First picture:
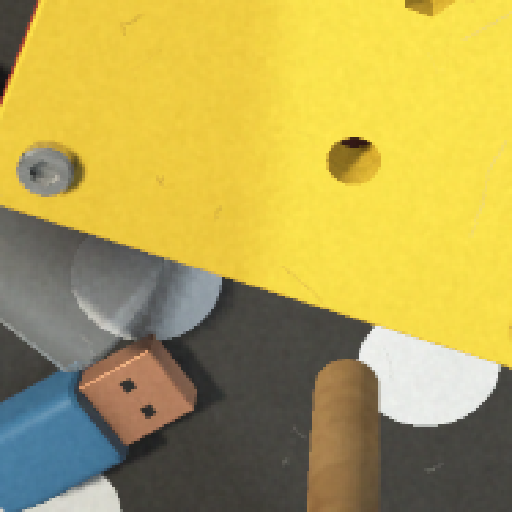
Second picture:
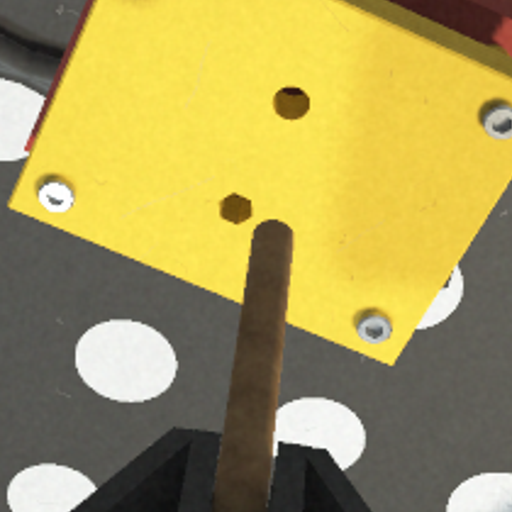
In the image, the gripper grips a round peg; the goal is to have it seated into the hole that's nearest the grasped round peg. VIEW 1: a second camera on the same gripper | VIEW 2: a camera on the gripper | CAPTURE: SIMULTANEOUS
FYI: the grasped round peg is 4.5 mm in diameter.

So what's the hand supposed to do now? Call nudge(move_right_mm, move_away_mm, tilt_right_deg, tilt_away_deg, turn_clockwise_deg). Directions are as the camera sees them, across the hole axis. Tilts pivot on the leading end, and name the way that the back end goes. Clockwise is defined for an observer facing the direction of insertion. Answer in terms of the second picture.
nudge(0.1, 0.1, 0, 0, 0)
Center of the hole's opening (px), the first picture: (353, 161)
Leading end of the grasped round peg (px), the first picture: (346, 386)
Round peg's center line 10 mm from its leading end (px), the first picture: (343, 485)
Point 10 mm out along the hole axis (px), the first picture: (351, 221)
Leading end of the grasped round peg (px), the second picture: (273, 237)
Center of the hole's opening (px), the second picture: (291, 103)
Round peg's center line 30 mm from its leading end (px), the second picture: (250, 421)
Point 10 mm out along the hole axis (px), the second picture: (286, 141)
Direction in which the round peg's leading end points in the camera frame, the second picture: [0.07, -0.48, 0.87]
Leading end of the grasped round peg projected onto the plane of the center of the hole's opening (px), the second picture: (290, 102)
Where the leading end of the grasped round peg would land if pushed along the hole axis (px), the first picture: (354, 161)
